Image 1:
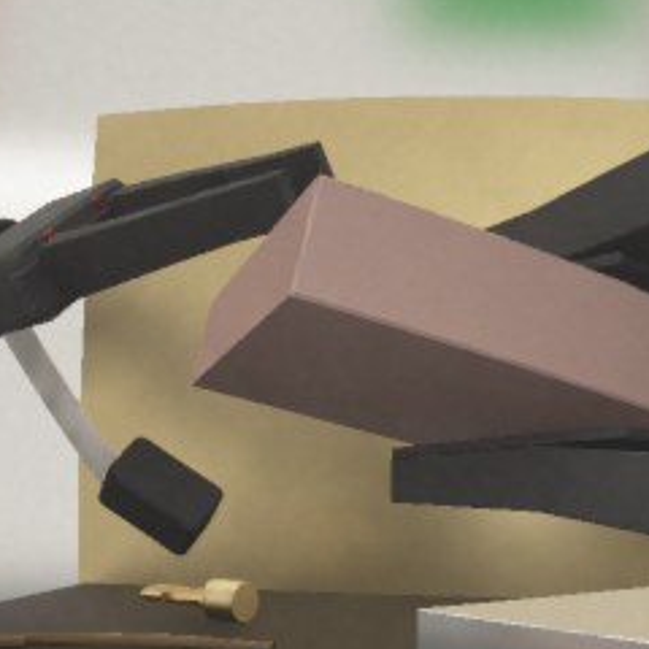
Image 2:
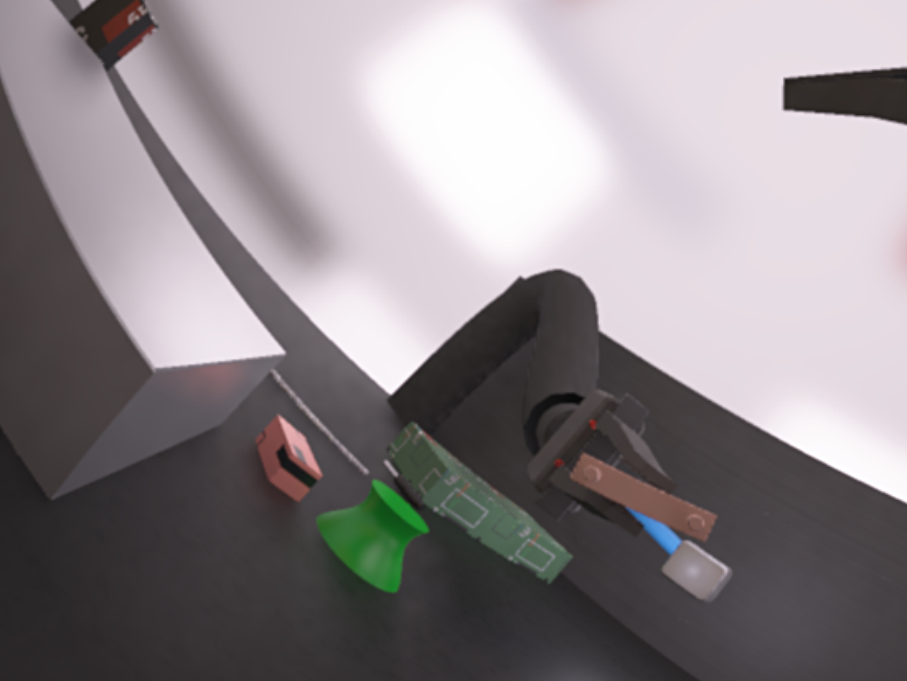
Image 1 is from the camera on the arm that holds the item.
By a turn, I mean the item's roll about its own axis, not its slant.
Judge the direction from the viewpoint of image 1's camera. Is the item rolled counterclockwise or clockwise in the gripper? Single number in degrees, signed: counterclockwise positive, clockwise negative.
-13
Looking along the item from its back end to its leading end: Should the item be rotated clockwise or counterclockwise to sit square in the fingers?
Counterclockwise
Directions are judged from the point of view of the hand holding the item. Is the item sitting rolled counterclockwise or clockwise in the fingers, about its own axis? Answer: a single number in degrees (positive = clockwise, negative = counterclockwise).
13
